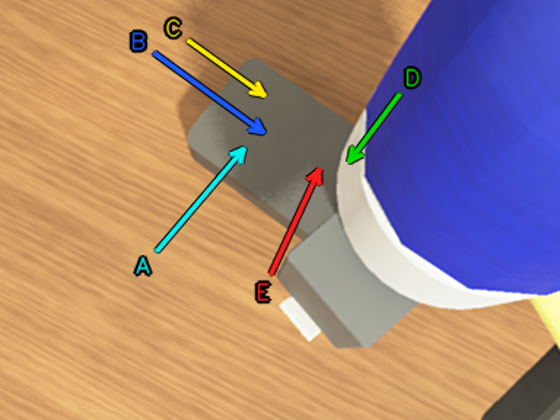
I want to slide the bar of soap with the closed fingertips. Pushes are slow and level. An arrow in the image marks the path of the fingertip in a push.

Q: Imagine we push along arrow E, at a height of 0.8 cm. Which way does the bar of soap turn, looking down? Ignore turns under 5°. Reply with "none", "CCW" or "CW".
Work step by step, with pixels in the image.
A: The push goes from (271, 273) to (318, 170).
In the image, it goes mostly up.
The center of mass is at (286, 154).
The push's line passes right of the center of mass.
Pushing up, right of the center of mass, turns it counterclockwise.
Answer: CCW
